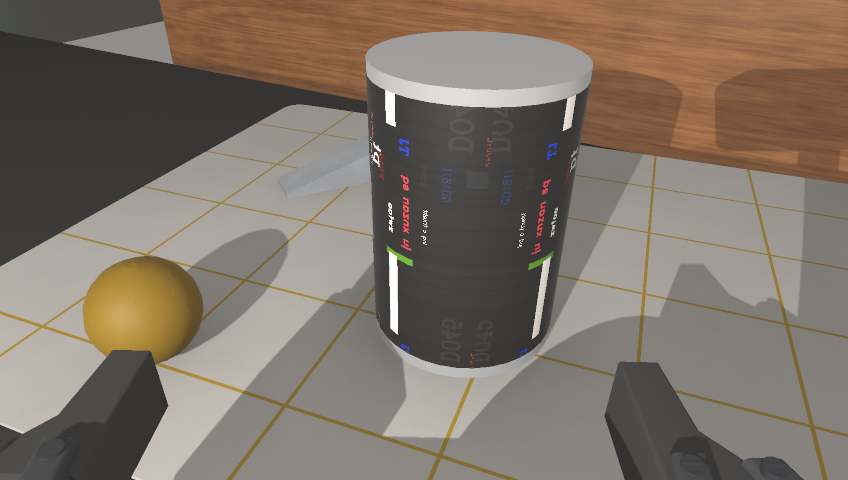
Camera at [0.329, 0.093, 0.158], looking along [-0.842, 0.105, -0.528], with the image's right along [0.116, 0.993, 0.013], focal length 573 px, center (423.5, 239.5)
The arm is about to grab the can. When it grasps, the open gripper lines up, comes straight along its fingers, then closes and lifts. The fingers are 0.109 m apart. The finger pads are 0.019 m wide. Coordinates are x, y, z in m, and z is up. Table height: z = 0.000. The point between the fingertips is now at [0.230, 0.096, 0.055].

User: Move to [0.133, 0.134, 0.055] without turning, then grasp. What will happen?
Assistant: It's held firmly, and lifts cleanly.
